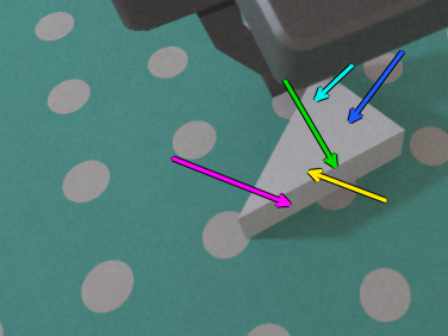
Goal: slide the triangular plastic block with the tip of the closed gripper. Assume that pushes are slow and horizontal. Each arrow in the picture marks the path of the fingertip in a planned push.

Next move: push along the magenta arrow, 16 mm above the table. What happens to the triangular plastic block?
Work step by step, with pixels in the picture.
The push goes from [173, 158] to [288, 203].
In the picture, it goes mostly right.
The center of mass is at [323, 147].
The push's line passes below the center of mass.
Pushing right, below the center of mass, turns it counterclockwise.
Answer: It slides, and turns counterclockwise by about 30° (seen from above).
